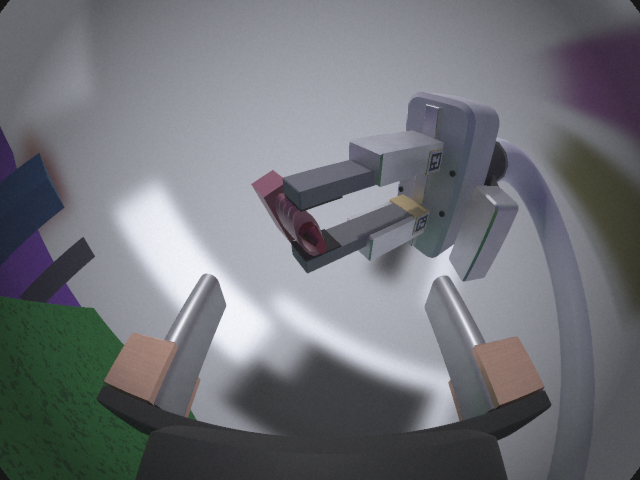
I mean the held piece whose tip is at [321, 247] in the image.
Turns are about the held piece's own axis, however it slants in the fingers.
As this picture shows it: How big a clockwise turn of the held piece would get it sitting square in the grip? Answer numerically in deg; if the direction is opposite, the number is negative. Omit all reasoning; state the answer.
18
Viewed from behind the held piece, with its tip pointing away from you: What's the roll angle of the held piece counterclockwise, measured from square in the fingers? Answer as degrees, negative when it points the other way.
-18
